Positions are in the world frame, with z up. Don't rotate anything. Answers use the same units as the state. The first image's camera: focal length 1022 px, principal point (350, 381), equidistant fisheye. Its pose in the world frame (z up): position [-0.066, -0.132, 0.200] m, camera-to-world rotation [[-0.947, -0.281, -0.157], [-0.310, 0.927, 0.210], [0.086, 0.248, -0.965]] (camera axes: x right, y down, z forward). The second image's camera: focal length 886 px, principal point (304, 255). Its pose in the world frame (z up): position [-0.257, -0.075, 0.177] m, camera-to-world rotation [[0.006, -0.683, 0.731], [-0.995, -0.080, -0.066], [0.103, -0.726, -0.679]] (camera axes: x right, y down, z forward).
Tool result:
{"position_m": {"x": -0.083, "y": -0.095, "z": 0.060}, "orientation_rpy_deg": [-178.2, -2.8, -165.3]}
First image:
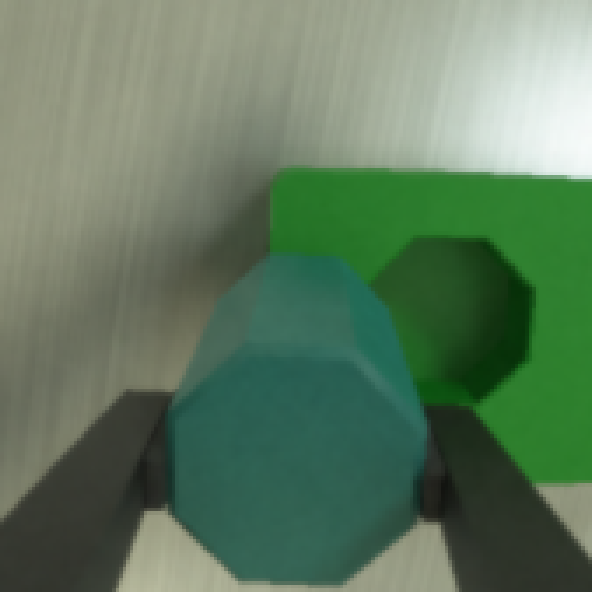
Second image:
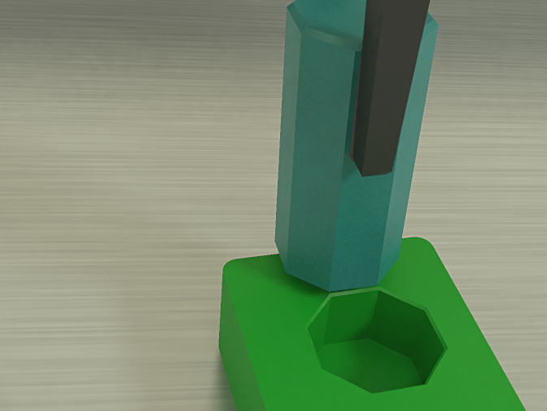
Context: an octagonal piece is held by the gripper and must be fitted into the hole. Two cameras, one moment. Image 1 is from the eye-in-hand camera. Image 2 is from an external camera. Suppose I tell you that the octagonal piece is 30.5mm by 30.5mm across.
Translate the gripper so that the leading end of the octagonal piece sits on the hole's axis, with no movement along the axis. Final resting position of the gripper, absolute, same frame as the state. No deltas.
{"x": -0.109, "y": -0.105, "z": 0.060}
